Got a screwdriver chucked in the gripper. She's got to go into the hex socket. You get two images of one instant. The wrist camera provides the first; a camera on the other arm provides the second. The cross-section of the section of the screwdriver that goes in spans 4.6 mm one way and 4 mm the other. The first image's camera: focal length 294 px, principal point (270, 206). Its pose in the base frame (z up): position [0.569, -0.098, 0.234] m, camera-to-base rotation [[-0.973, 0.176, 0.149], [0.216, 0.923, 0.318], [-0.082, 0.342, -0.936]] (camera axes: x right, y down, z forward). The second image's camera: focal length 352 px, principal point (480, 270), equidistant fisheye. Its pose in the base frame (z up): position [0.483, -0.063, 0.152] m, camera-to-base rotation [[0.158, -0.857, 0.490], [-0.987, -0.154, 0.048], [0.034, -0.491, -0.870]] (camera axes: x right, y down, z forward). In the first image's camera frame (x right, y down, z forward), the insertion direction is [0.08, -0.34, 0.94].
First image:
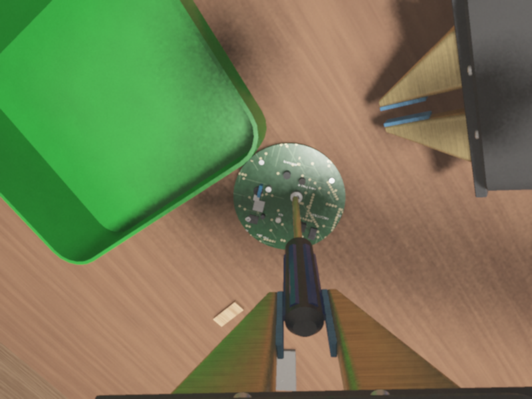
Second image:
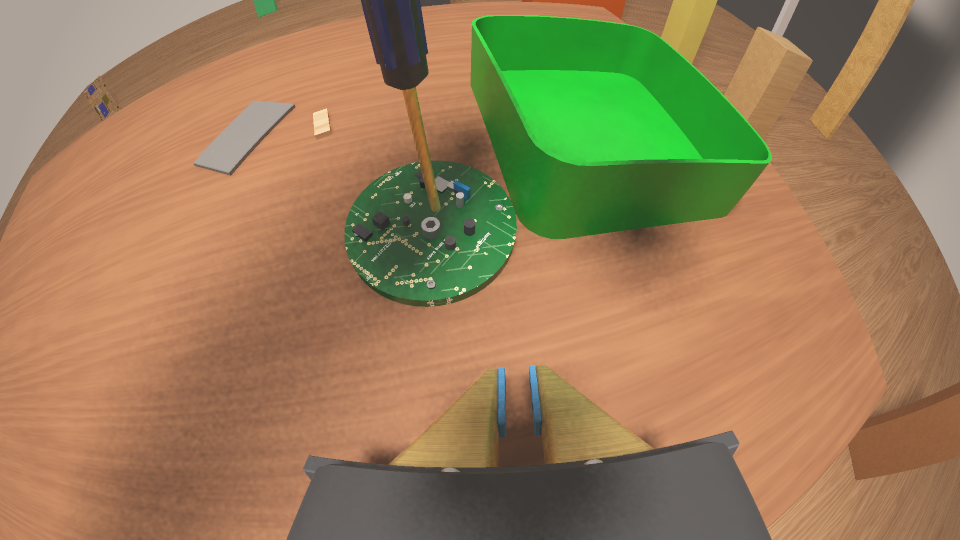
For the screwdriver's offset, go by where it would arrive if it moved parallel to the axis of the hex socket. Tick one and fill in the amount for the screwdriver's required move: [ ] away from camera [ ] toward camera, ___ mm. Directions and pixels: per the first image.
Away from camera, 3 mm

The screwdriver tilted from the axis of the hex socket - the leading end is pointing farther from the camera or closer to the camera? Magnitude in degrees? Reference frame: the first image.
Closer, 4.3 degrees

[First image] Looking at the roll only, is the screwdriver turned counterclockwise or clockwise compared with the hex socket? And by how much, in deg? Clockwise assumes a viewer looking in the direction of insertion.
Hard to tell from this view: somewhere between 2.0 degrees clockwise and 27.0 degrees counterclockwise. A closer look or another angle would help.

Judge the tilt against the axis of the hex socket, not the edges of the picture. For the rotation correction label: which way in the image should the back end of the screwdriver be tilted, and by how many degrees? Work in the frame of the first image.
Left, 1.8°

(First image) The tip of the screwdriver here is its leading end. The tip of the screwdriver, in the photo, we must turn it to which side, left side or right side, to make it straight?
right
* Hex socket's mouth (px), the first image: (296, 197)
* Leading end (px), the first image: (295, 198)
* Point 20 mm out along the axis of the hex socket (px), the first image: (296, 206)
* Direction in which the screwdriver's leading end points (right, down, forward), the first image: [0.05, -0.41, 0.91]
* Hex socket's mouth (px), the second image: (430, 224)
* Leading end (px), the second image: (435, 208)
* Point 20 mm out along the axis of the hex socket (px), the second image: (426, 197)
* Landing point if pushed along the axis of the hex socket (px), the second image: (437, 224)
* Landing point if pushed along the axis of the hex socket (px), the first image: (295, 193)
